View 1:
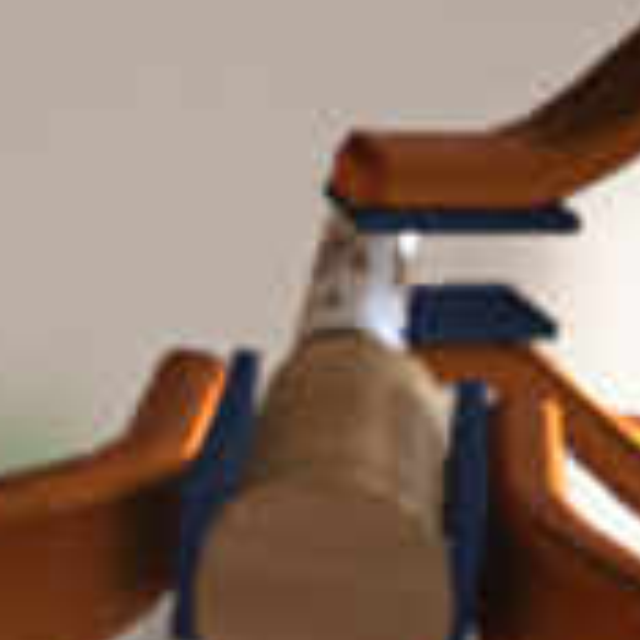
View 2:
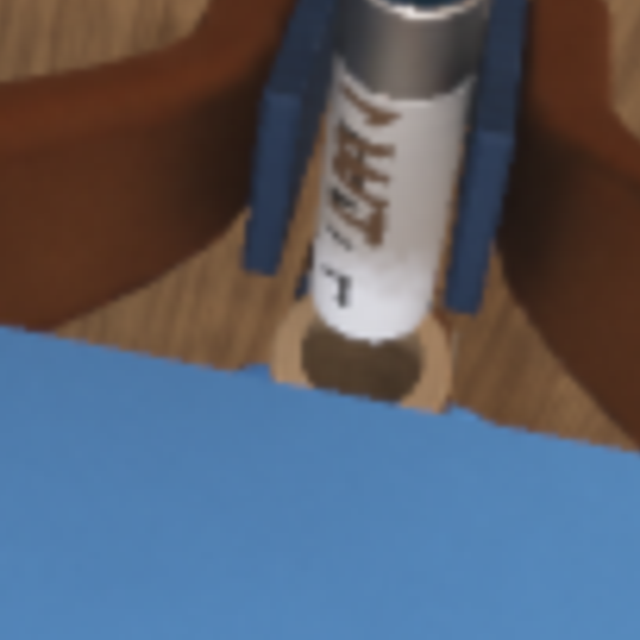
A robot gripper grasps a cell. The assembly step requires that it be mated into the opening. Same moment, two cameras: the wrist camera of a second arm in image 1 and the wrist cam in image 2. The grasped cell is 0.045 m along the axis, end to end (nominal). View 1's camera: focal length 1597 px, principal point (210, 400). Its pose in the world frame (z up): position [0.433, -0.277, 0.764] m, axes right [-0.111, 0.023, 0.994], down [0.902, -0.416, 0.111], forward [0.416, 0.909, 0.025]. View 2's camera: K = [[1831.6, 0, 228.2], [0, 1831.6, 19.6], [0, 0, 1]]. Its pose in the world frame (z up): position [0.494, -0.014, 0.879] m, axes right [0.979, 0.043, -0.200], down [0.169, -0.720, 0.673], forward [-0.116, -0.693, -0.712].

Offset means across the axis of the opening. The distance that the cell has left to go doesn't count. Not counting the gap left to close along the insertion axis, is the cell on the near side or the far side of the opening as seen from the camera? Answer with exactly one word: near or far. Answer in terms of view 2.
far
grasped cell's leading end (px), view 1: (342, 375)
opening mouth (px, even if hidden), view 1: (350, 418)
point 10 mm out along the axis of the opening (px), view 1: (357, 375)
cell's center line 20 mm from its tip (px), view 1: (355, 302)
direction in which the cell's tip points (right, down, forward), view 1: [-0.14, 0.40, -0.91]
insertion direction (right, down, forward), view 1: [-0.14, 0.40, -0.91]
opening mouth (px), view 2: (362, 354)
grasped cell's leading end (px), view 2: (371, 289)
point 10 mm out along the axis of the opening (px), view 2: (371, 297)
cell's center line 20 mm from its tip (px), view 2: (391, 156)
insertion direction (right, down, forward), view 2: [-0.02, 0.63, 0.77]
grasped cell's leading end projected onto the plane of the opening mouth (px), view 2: (363, 340)
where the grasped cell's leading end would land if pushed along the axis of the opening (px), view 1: (335, 414)
